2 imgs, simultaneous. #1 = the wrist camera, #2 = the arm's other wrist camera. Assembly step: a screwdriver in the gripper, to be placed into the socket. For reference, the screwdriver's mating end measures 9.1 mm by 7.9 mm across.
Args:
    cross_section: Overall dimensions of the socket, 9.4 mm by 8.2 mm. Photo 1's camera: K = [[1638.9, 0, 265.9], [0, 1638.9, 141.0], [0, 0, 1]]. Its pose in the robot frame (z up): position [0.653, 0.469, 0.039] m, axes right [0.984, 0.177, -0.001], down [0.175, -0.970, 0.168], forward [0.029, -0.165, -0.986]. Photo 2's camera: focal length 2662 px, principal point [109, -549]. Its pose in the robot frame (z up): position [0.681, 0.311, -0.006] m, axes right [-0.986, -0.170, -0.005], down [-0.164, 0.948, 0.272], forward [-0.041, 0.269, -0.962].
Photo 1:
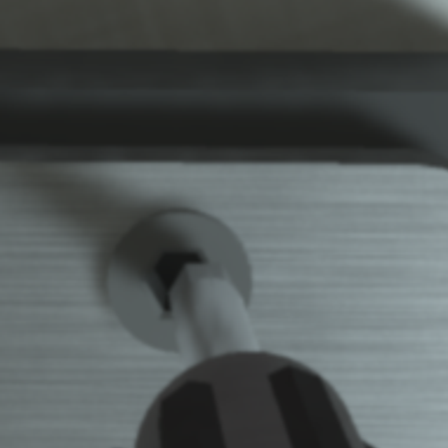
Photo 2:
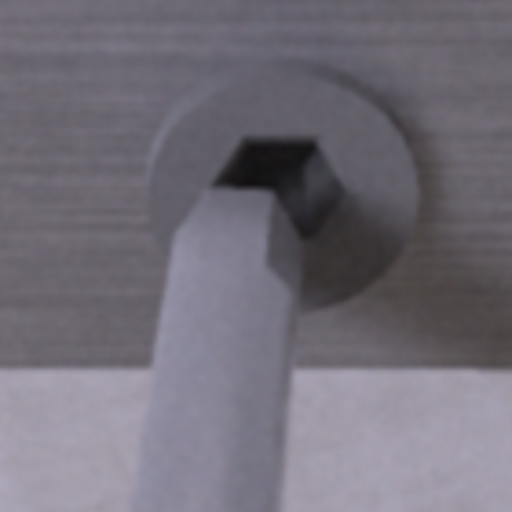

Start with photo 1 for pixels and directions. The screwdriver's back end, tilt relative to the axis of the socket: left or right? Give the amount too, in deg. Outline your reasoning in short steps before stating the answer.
Tip at [203, 291]
50 mm back along its center line: [236, 422]
If it were straight, that would be at [184, 417]
The difference has a component of 52.7 px right
At about 9.75 px/mm, that's 52.7 / 9.75 = 5.4 mm
Its back end leans asin(5.4 / 50) = 6° that way, so its tip points left
Answer: Right, 6°
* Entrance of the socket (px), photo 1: [179, 283]
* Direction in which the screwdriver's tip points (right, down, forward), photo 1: [-0.11, -0.18, 0.98]
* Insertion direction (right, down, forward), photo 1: [0.00, -0.17, 0.99]
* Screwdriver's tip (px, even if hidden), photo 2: [239, 235]
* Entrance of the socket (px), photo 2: [282, 197]
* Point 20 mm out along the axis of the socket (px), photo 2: [300, 363]
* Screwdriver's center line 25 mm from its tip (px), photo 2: [212, 454]
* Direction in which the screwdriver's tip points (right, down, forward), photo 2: [0.11, -0.26, 0.96]
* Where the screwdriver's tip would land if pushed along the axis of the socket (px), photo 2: [236, 199]
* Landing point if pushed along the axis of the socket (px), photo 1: [204, 282]
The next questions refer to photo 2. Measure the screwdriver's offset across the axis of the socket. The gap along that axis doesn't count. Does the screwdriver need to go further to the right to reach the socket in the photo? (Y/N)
Y
